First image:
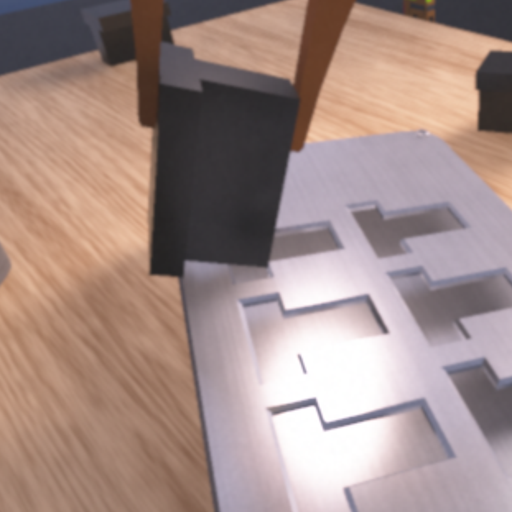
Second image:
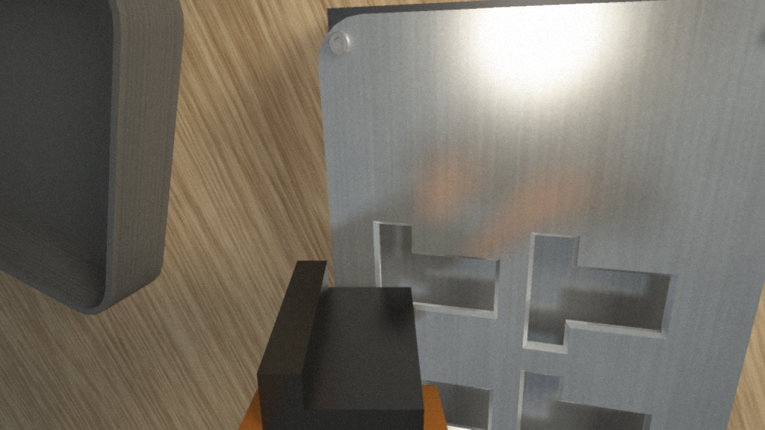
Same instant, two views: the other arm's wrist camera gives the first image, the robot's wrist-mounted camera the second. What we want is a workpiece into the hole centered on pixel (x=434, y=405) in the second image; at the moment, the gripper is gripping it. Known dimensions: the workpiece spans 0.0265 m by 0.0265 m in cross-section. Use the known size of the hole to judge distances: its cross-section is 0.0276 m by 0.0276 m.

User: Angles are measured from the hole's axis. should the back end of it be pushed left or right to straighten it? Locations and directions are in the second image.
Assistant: left
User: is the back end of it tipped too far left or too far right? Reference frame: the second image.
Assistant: right
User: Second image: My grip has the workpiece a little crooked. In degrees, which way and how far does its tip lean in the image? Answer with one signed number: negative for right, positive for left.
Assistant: 15°
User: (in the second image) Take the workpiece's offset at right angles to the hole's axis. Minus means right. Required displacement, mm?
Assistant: -27.2 mm
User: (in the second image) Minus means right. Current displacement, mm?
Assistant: 27.2 mm
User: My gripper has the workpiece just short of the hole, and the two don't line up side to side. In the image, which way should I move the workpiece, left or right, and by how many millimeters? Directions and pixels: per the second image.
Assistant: Right, 27.2 mm
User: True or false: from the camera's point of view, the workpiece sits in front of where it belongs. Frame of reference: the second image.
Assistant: True
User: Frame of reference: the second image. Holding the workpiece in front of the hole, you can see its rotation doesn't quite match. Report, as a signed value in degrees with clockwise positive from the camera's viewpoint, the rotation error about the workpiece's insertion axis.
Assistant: +2 degrees
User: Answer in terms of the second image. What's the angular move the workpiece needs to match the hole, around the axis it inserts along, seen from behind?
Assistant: 2 degrees counterclockwise
